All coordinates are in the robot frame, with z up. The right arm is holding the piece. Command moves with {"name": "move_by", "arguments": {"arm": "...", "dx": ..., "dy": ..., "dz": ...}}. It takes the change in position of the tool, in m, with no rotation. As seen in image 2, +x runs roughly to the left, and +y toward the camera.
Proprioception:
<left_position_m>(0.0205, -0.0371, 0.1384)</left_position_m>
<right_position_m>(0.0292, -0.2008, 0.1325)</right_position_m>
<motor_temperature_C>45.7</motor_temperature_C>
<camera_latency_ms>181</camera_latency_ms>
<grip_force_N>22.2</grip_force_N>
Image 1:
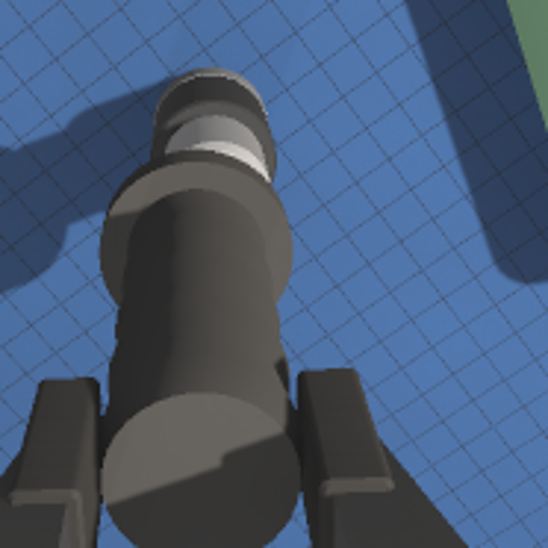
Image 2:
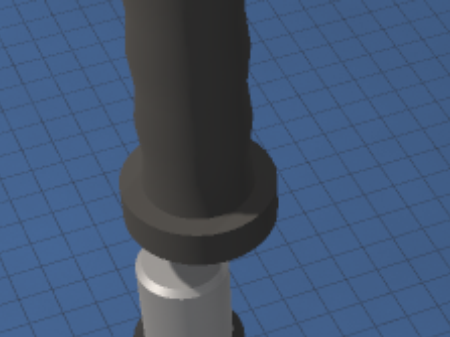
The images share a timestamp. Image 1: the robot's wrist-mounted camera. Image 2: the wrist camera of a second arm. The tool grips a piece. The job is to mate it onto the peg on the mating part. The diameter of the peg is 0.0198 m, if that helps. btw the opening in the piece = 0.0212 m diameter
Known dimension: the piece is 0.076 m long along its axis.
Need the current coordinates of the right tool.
(0.0292, -0.2008, 0.1325)
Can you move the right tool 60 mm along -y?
{"name": "move_by", "arguments": {"arm": "right", "dx": 0.0000, "dy": -0.0600, "dz": 0.0000}}
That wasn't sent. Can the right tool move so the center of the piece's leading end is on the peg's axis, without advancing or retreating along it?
{"name": "move_by", "arguments": {"arm": "right", "dx": 0.0048, "dy": 0.0027, "dz": 0.0000}}
